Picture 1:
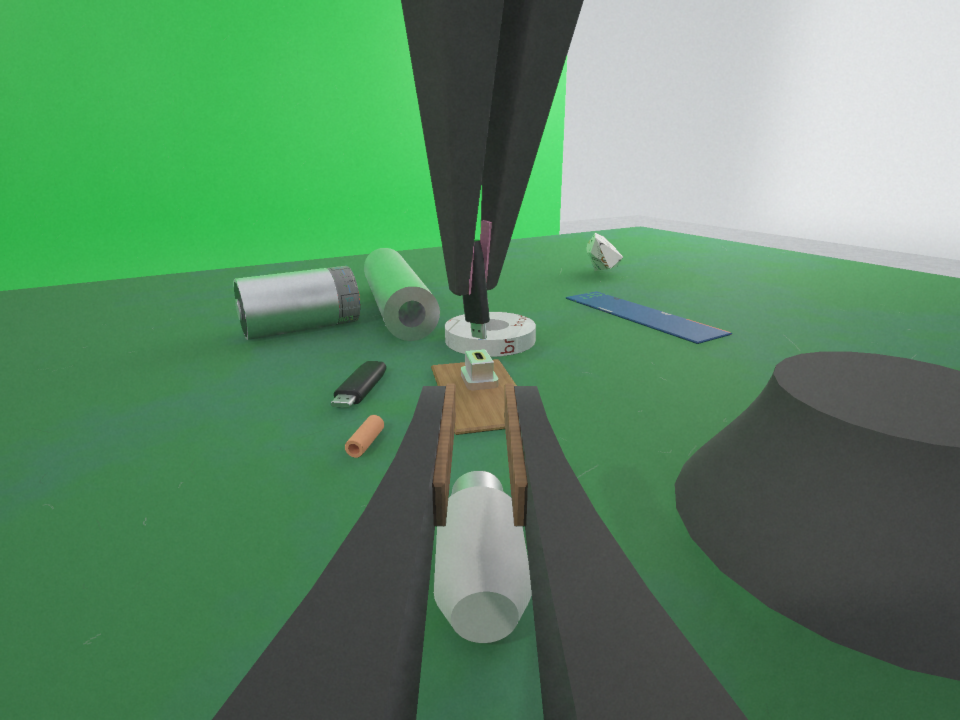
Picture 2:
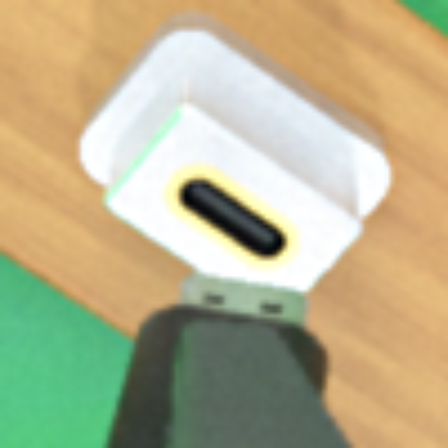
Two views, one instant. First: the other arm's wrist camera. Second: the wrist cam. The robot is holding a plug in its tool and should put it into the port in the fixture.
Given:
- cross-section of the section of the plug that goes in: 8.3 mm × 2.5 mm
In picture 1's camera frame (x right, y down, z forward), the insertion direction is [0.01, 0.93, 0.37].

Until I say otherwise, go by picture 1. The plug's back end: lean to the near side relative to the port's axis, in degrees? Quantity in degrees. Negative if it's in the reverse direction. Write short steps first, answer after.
If it were straight, the plug would be seen about 71° from end-on
It's seen about 74° from end-on
Its back end leans 74 - 71 = 3° to the far side, so its leading end points to the near side
=> -3
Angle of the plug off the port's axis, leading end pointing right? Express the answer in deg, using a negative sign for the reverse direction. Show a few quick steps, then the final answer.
Leading end at [479, 337]
20 mm back along its center line: [474, 290]
If it were straight, that would be at [478, 290]
The difference has a component of 4.6 px left
At about 2.47 px/mm, that's 4.6 / 2.47 = 1.9 mm
Its back end leans asin(1.9 / 20) = 5° that way, so its leading end points right
=> 5
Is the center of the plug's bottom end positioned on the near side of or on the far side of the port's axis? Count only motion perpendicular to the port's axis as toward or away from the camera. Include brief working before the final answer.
Picture 1: leading end at [479, 337], port at [478, 356]
Picture 2: leading end at [245, 293], port at [232, 218]
Let g be the gap along the axis, d the offset away from picture 1's camera, and s the offset to the right in picture 1
s ≈ 0.3 mm
In picture 1 it looks 7.7 mm out along the axis: 0.93 g + 0.36 d = 7.7
In picture 2 it looks 4.8 mm out along the axis: 0.47 g - 0.66 d - 0.59 s = 4.8
Solving: g = 8.8 mm, d = -1.3 mm
=> near side
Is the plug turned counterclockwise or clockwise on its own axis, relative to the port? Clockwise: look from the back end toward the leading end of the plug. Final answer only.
counterclockwise
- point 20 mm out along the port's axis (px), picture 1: [478, 310]
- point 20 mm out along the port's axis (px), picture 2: [227, 375]
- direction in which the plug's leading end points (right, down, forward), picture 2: [0.20, -0.56, 0.80]
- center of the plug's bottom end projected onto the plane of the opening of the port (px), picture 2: [247, 228]
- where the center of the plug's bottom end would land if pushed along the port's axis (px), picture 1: [479, 357]
